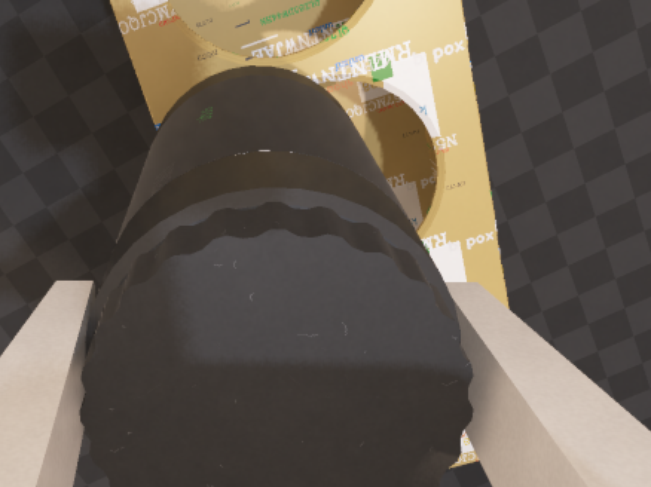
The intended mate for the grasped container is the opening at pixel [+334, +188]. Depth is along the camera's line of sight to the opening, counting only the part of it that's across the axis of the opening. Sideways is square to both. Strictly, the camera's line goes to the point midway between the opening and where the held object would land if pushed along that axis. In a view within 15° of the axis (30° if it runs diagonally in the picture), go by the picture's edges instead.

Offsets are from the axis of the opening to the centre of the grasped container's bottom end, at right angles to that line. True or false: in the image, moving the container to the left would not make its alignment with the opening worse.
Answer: False

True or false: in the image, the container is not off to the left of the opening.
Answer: False

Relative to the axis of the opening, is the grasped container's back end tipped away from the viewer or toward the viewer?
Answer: toward

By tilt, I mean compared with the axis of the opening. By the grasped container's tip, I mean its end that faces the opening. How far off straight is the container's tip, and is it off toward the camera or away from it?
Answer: 3°, away from the camera

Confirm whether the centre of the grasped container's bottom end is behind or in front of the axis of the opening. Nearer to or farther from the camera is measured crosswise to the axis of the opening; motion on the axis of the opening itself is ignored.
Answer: in front

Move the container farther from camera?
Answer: Yes

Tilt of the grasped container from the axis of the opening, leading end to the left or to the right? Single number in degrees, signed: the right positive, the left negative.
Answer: 2

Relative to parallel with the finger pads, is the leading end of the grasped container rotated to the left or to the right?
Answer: right
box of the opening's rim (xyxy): [232, 81, 438, 281]
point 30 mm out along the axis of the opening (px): [351, 224]
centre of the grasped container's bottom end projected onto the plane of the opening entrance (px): [252, 166]
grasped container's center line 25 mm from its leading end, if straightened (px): [261, 206]
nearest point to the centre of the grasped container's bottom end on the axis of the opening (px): [339, 198]
